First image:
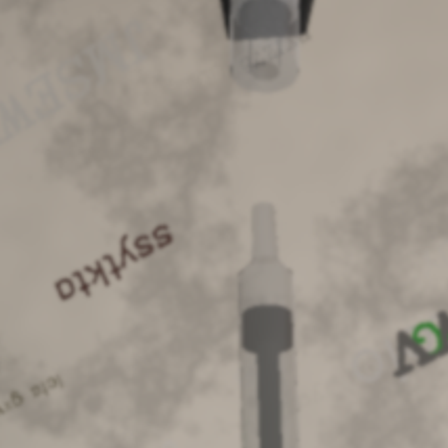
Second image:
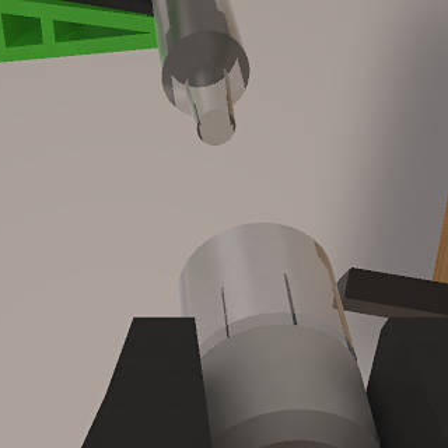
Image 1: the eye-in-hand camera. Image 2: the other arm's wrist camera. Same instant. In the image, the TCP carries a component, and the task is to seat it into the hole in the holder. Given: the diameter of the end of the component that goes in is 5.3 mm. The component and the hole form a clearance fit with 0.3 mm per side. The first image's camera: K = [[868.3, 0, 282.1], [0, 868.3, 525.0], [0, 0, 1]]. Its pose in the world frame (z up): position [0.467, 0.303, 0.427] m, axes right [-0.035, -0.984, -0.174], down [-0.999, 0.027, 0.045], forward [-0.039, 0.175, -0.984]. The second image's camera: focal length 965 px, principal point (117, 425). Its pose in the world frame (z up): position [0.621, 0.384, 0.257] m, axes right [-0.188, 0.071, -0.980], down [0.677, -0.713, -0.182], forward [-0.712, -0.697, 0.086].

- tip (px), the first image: (263, 208)
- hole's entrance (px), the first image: (264, 71)
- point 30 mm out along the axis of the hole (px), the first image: (264, 212)
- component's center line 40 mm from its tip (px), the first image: (269, 408)
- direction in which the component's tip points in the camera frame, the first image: [-0.03, -0.99, 0.17]
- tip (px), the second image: (216, 127)
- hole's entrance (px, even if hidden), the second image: (255, 289)
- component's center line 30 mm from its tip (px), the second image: (195, 26)
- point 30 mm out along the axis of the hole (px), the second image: (227, 126)
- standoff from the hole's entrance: 29.7 mm
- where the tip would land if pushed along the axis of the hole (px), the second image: (240, 289)
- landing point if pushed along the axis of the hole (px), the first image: (263, 66)
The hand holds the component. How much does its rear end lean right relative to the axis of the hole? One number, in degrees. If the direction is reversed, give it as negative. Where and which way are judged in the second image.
-1
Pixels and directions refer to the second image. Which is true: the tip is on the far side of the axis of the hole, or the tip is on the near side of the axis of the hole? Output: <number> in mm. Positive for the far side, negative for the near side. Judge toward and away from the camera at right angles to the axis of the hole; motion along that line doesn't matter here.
-0.3
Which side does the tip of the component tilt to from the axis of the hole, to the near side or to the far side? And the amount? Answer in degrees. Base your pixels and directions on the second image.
near side, 2°
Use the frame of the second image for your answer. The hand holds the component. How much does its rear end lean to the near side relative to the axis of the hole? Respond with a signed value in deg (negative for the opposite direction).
-2
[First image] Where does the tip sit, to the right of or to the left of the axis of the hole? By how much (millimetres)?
left, 0.2 mm
